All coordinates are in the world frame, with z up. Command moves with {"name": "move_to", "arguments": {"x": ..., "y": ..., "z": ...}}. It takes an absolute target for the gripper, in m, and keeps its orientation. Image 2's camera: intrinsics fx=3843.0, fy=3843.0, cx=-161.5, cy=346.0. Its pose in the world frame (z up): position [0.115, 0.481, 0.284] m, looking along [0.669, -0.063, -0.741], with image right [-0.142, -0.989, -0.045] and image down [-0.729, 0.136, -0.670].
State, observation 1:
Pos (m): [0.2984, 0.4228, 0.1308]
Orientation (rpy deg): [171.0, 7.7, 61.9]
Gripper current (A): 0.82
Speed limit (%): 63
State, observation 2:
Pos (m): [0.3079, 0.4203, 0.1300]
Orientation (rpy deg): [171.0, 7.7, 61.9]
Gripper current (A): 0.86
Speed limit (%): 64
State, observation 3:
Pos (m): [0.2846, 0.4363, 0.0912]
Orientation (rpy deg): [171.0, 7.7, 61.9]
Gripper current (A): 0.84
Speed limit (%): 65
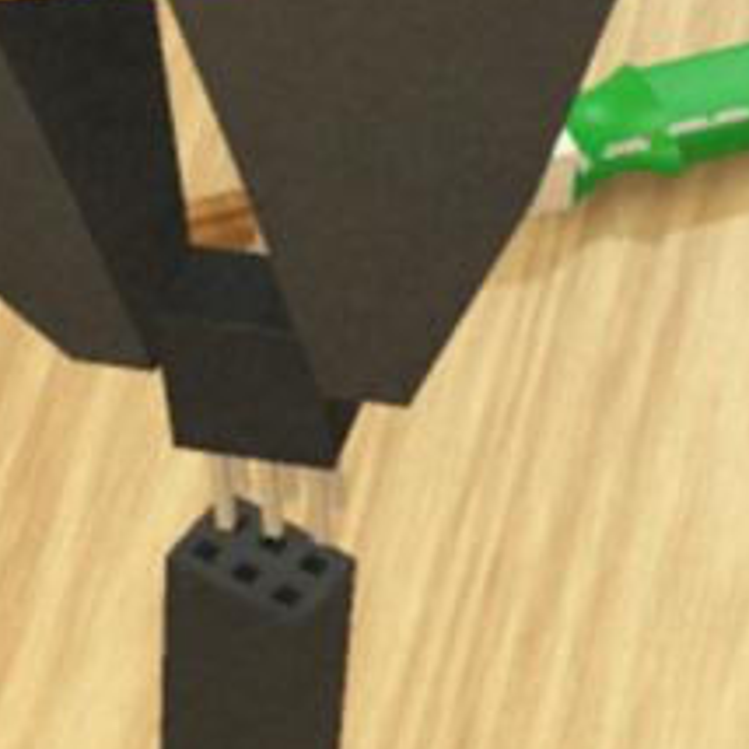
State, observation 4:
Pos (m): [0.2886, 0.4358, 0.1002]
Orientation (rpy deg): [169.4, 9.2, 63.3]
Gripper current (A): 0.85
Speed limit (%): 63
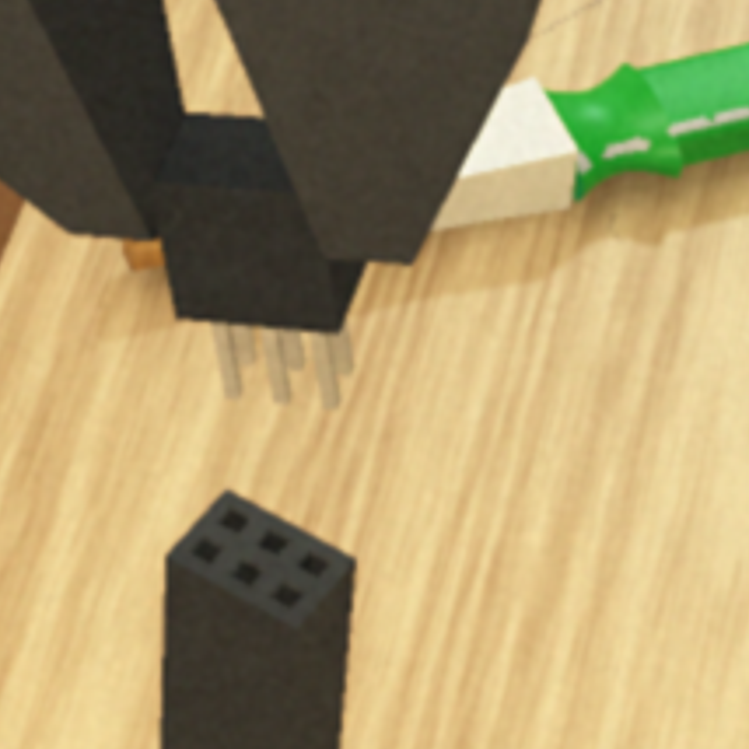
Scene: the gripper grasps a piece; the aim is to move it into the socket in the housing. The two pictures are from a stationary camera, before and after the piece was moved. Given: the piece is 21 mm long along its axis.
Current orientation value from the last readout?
[169.4, 9.2, 63.3]
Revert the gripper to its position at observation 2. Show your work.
Now at [0.2886, 0.4358, 0.1002]
Move by [0.0193, -0.0155, 0.0298]
x: 0.2886 + 0.0193 = 0.3079
y: 0.4358 - 0.0155 = 0.4203
z: 0.1002 + 0.0298 = 0.1300
Final answer: {"name": "move_to", "arguments": {"x": 0.3079, "y": 0.4203, "z": 0.1300}}
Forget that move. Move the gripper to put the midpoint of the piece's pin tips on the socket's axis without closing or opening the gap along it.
{"name": "move_to", "arguments": {"x": 0.2883, "y": 0.4372, "z": 0.1002}}
